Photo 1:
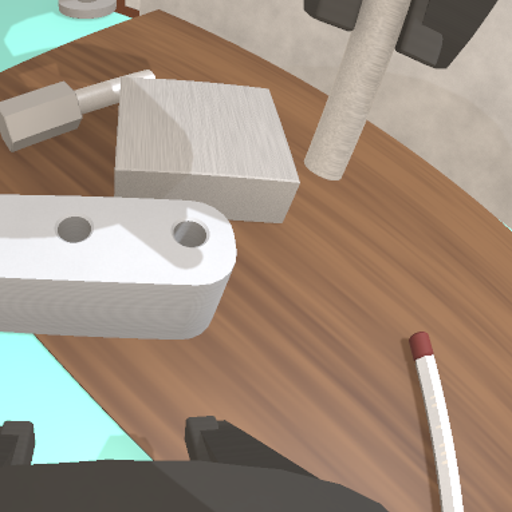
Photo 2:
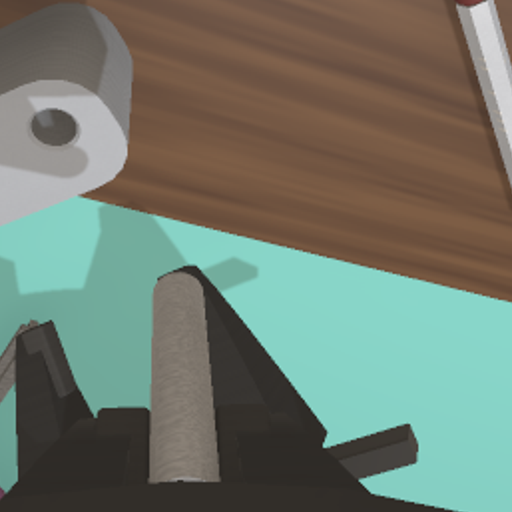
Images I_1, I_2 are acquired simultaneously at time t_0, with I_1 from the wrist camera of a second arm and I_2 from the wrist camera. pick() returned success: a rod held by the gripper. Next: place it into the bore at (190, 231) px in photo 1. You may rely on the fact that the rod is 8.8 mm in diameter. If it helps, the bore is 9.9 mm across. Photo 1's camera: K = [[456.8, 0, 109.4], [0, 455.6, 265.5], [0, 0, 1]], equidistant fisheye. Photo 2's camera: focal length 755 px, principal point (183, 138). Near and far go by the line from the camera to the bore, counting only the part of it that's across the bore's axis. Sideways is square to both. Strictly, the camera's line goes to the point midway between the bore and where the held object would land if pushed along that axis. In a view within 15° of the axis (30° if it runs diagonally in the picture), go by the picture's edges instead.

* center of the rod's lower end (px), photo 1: (322, 168)
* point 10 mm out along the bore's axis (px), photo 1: (195, 209)
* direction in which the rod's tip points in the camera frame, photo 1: [-0.13, 0.73, 0.67]
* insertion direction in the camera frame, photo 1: [-0.01, 0.56, 0.83]
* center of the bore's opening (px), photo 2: (53, 130)
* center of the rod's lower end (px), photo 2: (178, 294)
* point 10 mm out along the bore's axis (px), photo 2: (47, 158)
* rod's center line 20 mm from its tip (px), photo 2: (180, 369)
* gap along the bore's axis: 42.8 mm
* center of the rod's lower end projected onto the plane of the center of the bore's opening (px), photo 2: (175, 145)
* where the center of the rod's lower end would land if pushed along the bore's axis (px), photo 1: (268, 278)
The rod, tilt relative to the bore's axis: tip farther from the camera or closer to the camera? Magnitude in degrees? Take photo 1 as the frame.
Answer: 15 degrees closer
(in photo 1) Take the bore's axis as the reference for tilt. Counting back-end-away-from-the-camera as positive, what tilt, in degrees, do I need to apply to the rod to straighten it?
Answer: -15 degrees
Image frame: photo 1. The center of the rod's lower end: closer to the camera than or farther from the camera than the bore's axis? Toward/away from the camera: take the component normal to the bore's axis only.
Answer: closer
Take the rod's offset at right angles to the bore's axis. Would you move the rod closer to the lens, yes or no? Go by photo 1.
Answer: No
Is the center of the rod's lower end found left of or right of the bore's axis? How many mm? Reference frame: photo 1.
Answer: 25.9 mm right
